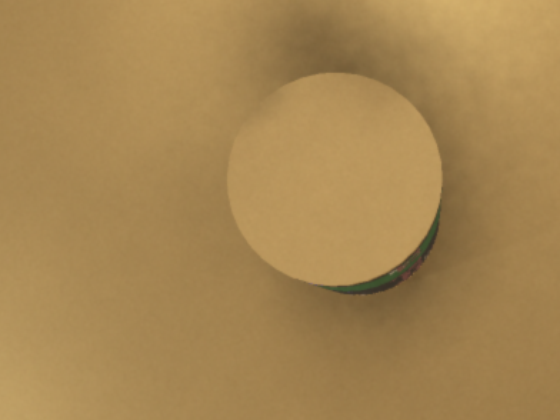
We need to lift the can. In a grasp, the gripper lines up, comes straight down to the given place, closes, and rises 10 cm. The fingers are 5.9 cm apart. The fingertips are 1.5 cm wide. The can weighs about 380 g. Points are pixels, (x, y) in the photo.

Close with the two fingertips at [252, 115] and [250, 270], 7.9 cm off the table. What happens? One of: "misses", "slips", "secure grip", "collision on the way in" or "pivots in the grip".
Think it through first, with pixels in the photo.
Way in: clear.
The fingers overlap it by 3.1 cm from their tips.
They meet a corner or a slope.
That's too steep for friction to hold.
Answer: slips
